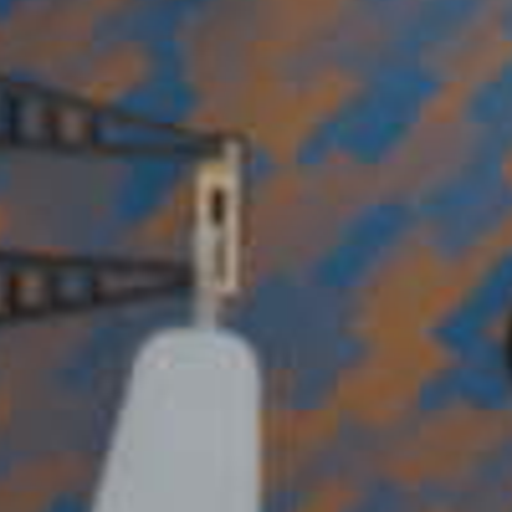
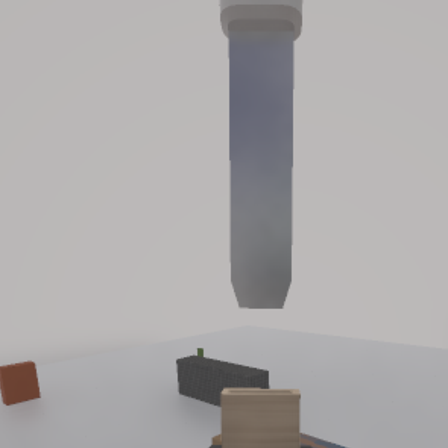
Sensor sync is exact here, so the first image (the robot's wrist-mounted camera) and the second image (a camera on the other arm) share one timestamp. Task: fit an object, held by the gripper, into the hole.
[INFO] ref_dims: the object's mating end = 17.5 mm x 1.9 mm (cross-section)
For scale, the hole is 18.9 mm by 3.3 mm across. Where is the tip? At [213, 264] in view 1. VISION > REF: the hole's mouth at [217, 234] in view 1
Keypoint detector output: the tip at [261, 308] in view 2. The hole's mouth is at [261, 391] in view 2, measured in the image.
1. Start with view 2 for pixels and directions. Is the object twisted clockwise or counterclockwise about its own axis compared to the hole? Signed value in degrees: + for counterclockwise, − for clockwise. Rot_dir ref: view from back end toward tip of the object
0
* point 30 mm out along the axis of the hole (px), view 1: [212, 272]
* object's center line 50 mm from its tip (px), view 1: [203, 350]
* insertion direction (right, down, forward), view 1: [-0.01, -0.22, 0.98]
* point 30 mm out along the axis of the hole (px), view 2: [261, 290]
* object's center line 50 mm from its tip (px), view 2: [261, 127]
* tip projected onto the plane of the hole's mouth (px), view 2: [261, 391]
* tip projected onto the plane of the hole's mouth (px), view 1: [217, 234]
